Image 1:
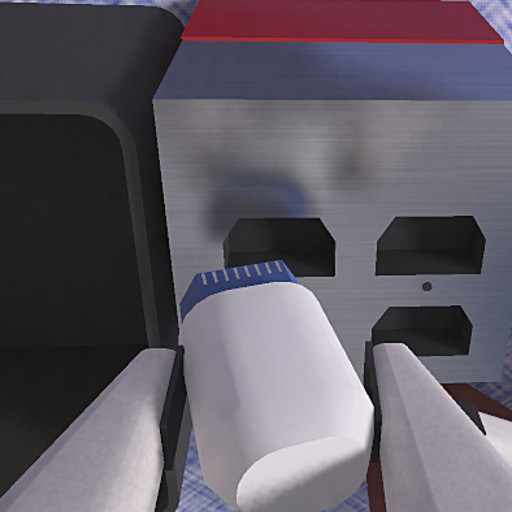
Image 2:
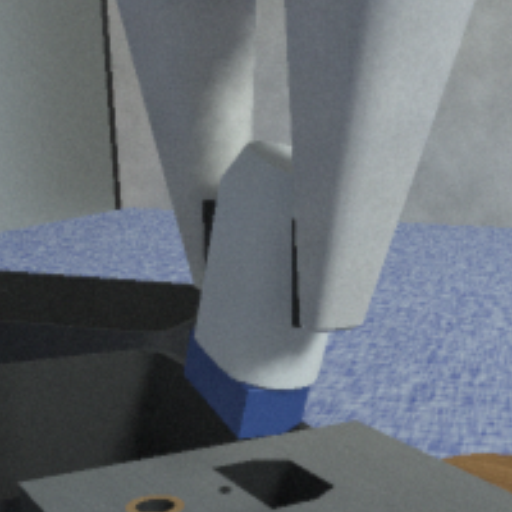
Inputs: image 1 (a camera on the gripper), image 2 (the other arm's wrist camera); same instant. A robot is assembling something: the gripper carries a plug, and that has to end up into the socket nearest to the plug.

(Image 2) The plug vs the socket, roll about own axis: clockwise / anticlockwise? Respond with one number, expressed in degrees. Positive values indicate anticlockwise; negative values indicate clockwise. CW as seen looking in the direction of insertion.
0

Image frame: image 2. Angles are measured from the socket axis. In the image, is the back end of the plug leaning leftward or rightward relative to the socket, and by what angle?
Rightward, 11°

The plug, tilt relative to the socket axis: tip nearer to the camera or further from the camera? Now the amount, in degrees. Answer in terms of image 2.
11 deg further

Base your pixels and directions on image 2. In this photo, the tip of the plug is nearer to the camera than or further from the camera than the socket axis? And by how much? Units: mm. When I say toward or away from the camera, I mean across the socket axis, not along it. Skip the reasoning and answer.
5 mm further

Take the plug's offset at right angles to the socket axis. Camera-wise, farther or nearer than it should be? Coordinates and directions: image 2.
Farther
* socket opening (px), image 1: (279, 248)
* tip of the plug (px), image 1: (241, 298)
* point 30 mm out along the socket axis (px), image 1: (274, 362)
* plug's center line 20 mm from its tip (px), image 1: (266, 372)
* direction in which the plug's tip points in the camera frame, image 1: [-0.34, -0.38, 0.86]
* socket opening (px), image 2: (276, 479)
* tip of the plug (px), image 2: (245, 403)
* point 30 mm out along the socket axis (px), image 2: (275, 302)
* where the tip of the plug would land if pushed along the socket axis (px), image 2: (247, 470)
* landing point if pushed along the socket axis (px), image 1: (246, 258)
